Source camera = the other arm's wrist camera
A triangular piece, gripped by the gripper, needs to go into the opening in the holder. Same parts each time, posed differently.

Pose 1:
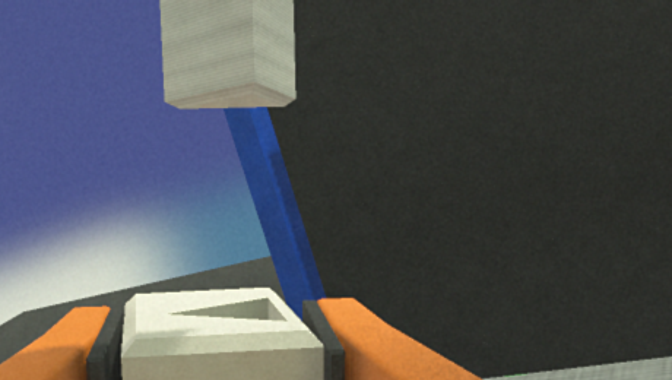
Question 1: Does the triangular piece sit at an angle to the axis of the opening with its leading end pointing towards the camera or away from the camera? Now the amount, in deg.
towards, 5°

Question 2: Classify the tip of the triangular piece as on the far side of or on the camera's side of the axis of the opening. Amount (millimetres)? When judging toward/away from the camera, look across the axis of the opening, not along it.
camera's side, 5.0 mm

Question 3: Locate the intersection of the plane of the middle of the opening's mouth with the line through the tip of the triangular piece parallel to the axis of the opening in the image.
(244, 316)

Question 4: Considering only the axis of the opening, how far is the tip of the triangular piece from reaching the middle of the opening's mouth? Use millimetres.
30.4 mm

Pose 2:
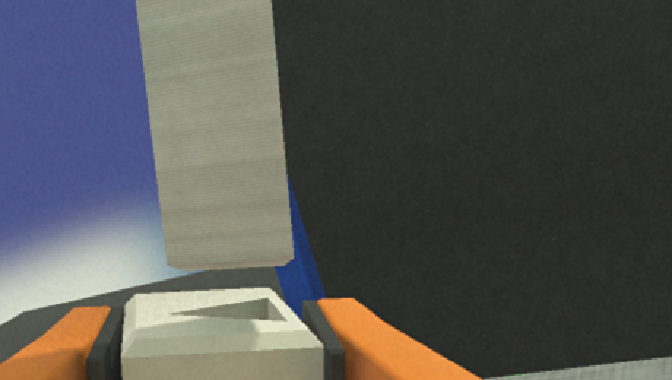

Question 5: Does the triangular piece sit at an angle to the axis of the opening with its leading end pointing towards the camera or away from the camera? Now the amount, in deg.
towards, 2°

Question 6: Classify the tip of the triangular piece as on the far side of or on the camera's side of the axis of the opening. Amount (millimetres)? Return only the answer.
camera's side, 5.9 mm

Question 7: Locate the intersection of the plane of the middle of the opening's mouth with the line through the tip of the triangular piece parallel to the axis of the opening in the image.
(246, 318)

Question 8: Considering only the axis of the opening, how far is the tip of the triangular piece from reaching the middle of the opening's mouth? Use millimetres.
7.9 mm

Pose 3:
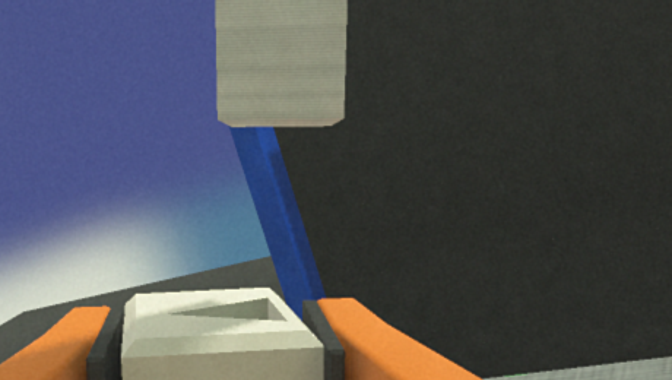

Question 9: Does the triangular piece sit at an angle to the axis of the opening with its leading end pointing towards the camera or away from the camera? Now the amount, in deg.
away, 6°

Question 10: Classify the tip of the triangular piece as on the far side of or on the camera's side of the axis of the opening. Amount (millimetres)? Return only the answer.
far side, 13.2 mm

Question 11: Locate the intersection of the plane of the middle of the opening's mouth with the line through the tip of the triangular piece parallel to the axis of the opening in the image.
(285, 294)

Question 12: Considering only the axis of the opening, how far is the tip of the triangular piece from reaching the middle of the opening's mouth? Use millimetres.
27.6 mm

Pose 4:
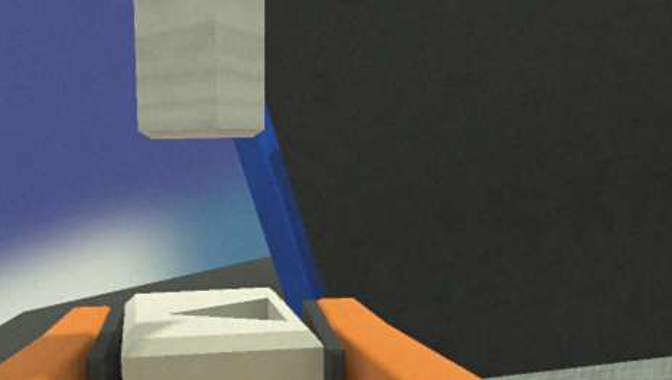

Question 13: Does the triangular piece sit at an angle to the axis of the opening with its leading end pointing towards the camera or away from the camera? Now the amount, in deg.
0°

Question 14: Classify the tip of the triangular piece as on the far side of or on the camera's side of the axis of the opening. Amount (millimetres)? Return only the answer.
camera's side, 0.3 mm

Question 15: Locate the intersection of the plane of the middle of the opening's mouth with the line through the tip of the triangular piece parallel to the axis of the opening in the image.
(212, 311)

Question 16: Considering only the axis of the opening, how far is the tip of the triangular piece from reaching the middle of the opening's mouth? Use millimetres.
25.9 mm

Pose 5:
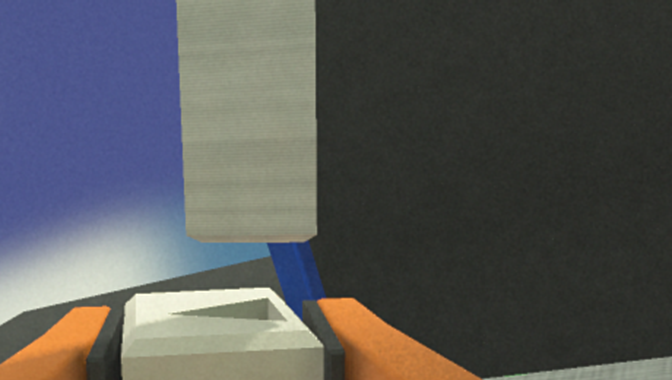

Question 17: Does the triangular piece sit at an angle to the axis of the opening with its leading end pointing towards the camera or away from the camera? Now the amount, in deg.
0°

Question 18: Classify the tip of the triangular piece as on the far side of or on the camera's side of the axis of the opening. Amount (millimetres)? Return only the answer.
far side, 0.9 mm

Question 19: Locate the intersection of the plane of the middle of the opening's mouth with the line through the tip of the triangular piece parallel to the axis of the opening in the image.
(260, 308)

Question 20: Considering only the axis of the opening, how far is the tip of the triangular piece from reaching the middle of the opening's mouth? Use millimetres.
10.8 mm

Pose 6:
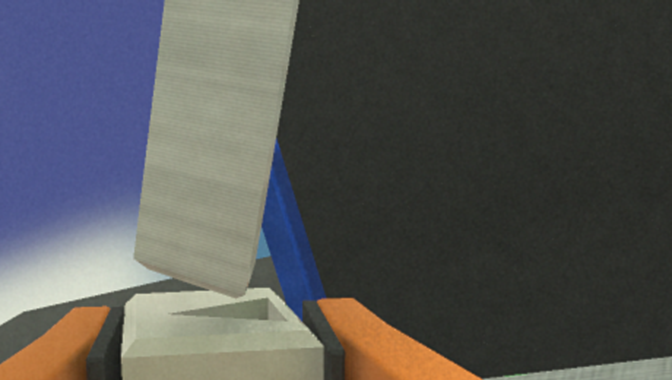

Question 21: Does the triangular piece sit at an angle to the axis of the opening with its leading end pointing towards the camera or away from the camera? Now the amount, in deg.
away, 5°

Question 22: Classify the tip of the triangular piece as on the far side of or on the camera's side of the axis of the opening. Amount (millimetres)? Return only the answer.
camera's side, 9.6 mm

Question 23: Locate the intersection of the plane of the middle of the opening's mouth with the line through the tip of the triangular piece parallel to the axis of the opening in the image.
(211, 324)

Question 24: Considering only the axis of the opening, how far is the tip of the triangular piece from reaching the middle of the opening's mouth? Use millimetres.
6.4 mm

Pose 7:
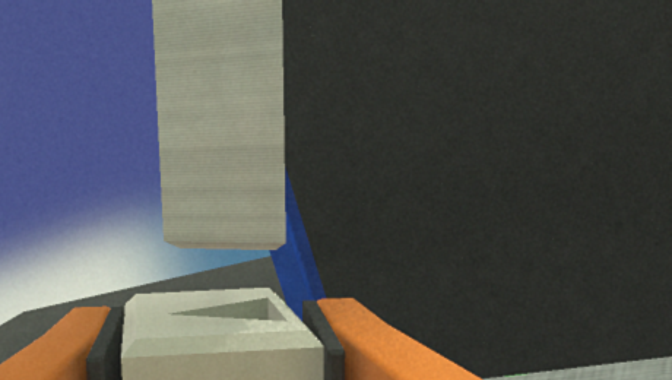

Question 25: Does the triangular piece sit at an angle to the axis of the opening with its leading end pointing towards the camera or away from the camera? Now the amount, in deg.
0°

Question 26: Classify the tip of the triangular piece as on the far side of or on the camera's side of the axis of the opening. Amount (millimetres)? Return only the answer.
0.0 mm

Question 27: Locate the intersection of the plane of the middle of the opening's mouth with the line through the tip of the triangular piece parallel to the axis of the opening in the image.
(240, 310)

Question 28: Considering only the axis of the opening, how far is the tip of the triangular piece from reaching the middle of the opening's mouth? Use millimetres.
10.0 mm

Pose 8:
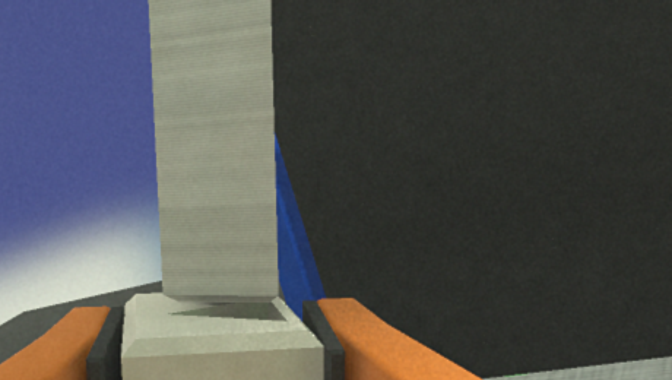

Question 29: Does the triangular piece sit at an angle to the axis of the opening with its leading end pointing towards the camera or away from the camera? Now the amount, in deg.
towards, 4°

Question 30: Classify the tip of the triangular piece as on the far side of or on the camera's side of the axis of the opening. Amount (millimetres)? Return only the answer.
far side, 4.5 mm

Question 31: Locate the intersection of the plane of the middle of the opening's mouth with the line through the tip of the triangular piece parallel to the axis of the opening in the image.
(234, 305)

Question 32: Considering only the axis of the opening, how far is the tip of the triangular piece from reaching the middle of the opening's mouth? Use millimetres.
1.0 mm
